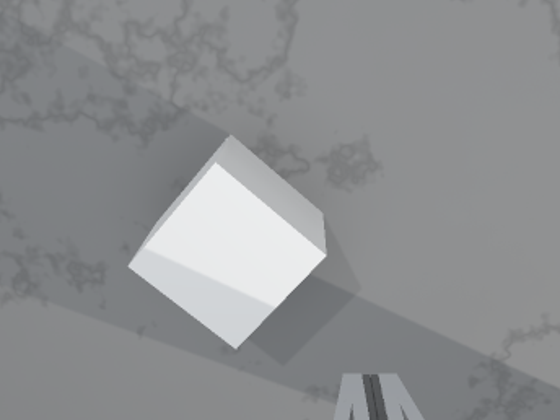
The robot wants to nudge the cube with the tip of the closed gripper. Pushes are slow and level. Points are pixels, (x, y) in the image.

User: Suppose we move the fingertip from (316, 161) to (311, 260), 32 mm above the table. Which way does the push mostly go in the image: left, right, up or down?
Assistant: down

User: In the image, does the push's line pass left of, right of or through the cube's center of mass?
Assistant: Right of it

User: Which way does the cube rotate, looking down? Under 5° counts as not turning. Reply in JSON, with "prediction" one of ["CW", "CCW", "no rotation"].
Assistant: {"prediction": "CW"}
